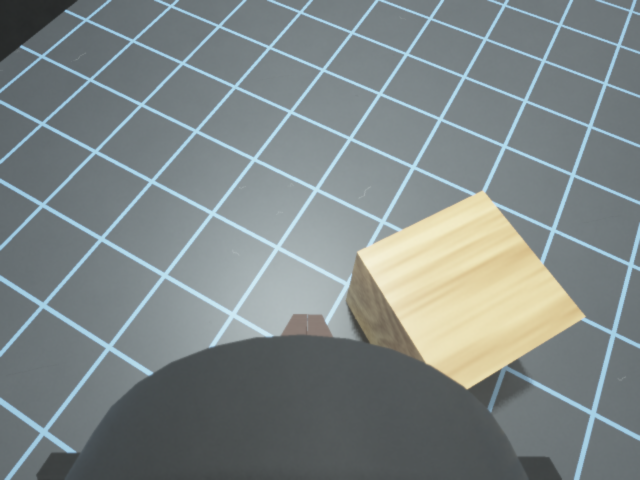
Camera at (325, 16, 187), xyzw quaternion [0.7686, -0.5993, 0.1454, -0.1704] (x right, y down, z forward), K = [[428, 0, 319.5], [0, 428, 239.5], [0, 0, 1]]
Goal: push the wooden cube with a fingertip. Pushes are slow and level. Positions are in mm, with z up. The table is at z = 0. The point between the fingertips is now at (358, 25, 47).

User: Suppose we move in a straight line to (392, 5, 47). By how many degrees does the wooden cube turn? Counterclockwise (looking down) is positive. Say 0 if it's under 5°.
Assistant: -20

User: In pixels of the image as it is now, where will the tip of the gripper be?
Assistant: (386, 253)
